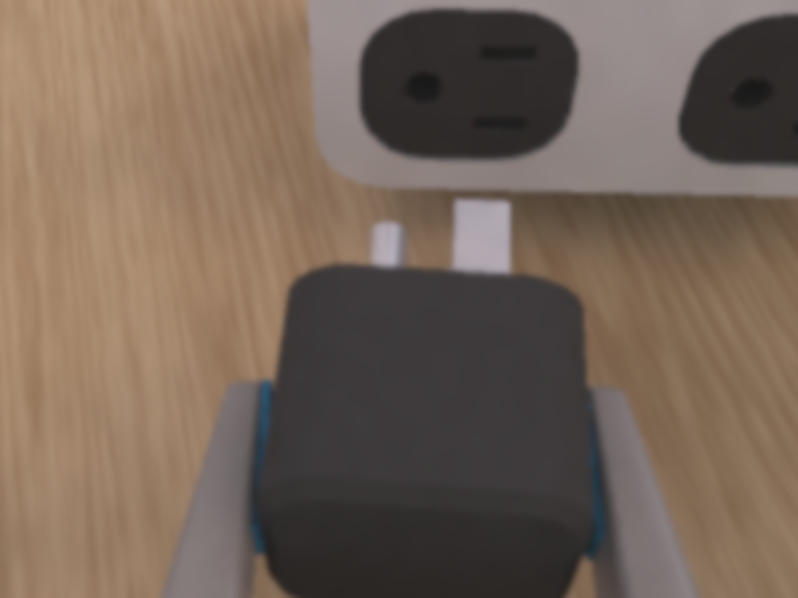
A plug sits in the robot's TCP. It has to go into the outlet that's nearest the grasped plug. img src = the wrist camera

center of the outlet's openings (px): (466, 90)
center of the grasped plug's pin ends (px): (435, 235)
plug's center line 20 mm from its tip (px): (429, 368)
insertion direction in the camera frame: [0.05, -0.81, 0.59]
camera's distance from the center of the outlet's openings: 15.8 cm
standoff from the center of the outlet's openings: 0.0267 m
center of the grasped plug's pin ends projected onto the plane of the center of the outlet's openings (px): (436, 89)
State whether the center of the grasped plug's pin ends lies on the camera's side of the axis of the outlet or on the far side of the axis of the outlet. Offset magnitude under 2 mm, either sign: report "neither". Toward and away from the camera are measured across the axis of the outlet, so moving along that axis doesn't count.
neither
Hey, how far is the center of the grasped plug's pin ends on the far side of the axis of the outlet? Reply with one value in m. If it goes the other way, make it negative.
-0.0004
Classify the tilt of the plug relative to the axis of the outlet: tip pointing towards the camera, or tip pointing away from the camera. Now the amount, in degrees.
0°
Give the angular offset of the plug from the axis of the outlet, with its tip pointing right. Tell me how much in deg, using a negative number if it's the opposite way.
+2
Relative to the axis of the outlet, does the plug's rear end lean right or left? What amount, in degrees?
2° left
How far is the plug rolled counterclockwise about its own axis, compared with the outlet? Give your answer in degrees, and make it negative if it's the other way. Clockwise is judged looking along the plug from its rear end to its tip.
-1
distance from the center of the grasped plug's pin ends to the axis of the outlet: 0.0042 m
